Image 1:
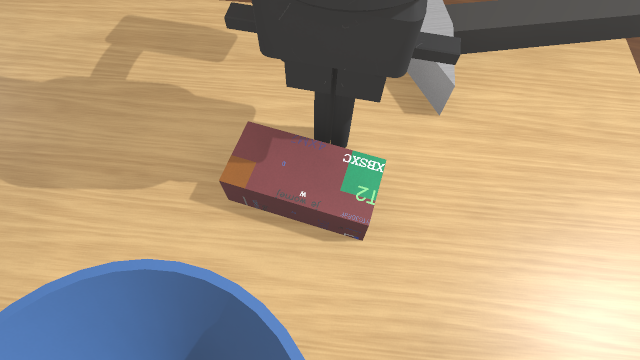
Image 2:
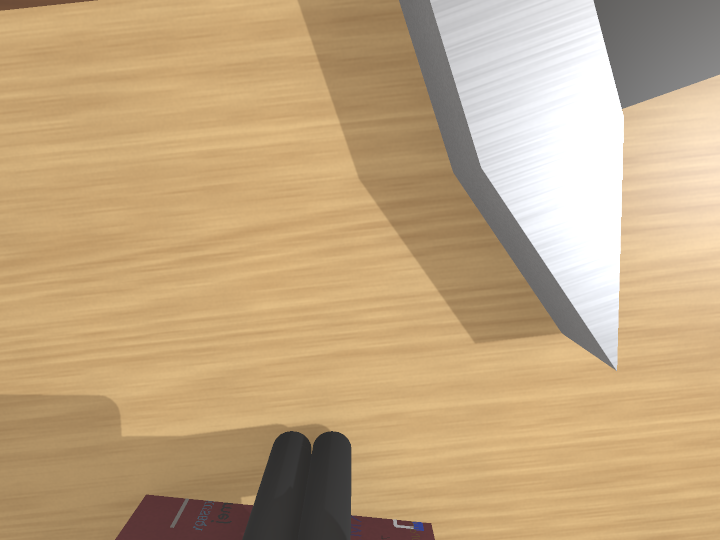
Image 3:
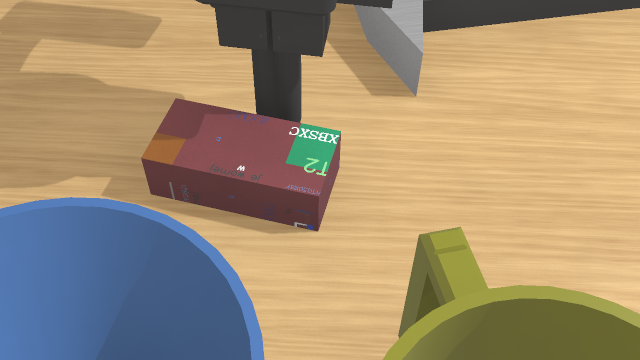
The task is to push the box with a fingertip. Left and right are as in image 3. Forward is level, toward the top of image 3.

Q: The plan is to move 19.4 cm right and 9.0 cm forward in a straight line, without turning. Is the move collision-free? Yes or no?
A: No
